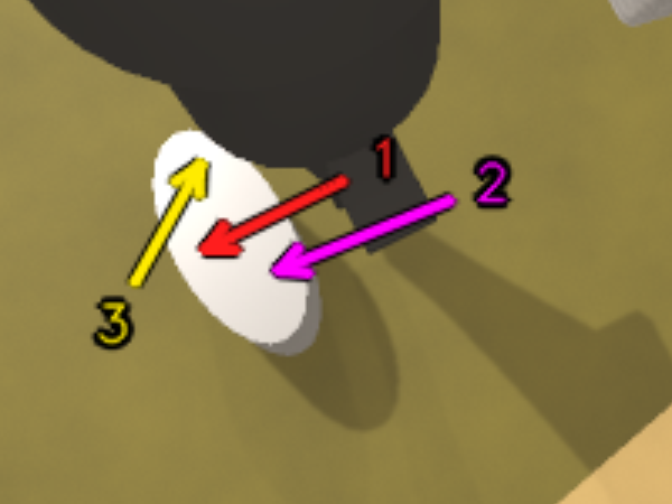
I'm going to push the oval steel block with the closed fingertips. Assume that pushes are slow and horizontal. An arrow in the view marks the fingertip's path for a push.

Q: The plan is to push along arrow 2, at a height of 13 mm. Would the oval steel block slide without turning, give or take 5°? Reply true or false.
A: false
